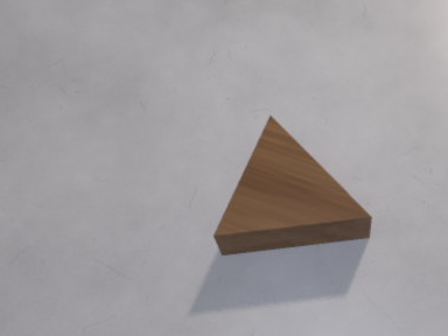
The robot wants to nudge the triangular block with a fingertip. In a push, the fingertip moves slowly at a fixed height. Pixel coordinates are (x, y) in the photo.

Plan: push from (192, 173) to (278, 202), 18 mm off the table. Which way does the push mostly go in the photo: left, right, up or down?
right

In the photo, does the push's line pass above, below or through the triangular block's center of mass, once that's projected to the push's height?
Below it

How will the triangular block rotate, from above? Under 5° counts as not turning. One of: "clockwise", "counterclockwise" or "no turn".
counterclockwise
